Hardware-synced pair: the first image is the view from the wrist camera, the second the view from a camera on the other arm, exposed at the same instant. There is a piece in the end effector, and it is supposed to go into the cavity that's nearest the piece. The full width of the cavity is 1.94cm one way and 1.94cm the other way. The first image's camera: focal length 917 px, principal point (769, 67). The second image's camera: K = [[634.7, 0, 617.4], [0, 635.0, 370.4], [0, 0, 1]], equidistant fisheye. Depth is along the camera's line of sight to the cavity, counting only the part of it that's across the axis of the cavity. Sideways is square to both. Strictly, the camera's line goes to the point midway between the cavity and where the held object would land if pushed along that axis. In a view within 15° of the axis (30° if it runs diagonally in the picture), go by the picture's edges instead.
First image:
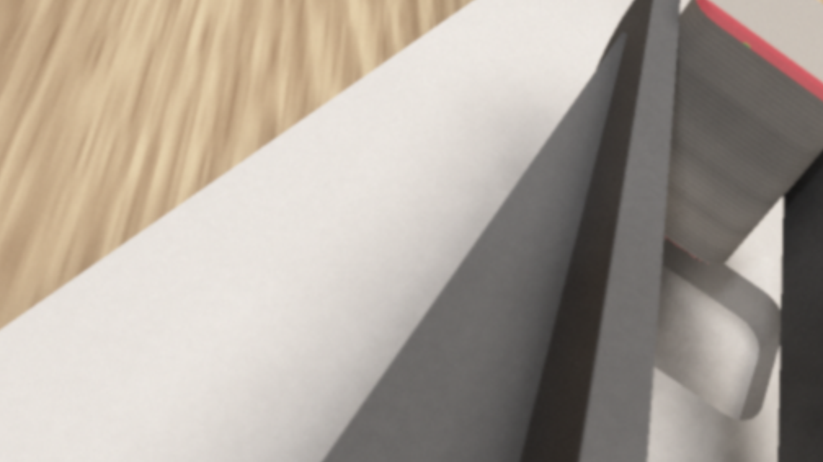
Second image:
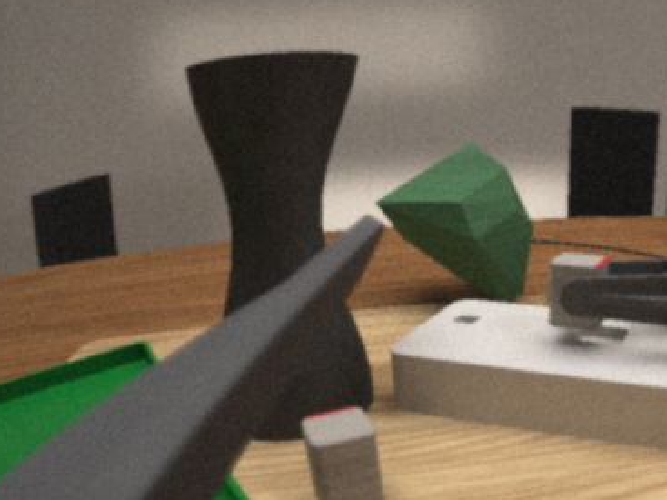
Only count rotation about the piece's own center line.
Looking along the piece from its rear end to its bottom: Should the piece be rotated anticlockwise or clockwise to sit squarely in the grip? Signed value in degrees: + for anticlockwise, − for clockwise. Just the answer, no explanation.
15
